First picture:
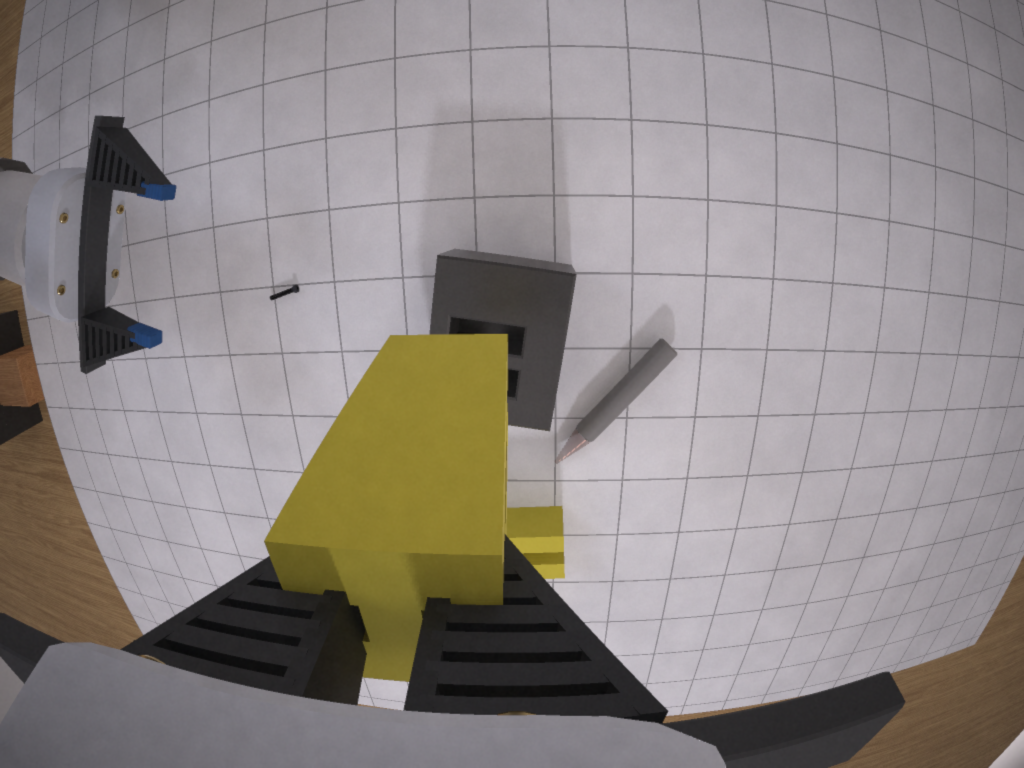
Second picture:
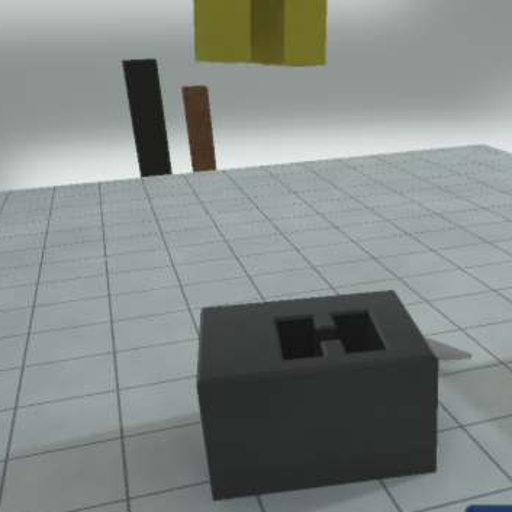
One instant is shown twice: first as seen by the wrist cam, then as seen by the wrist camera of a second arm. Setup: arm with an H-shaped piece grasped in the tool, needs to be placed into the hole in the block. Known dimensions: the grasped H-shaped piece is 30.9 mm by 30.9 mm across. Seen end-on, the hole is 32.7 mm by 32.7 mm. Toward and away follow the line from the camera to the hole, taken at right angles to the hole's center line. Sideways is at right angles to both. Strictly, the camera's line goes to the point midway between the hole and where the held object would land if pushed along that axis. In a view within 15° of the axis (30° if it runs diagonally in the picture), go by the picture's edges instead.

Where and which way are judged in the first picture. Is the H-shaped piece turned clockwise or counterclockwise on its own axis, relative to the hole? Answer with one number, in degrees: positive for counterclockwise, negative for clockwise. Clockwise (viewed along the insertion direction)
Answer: 7
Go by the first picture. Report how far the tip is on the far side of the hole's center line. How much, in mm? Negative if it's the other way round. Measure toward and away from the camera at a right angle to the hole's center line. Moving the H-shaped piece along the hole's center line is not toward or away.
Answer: -15.1
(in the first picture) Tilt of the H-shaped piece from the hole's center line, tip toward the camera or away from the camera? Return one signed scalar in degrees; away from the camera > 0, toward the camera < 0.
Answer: -4
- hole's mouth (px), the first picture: (483,358)
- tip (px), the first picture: (450,388)
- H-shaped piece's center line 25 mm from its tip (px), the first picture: (438,435)
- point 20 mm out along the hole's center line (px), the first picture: (476,372)
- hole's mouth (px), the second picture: (328,332)
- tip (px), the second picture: (257,63)
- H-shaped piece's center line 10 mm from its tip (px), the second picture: (257,23)
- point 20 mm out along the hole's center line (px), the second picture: (325,275)
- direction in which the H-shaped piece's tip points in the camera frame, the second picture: [-0.04, 0.94, 0.34]
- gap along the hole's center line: 83.9 mm
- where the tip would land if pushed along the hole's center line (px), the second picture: (280,337)
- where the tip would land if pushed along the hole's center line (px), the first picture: (486,323)
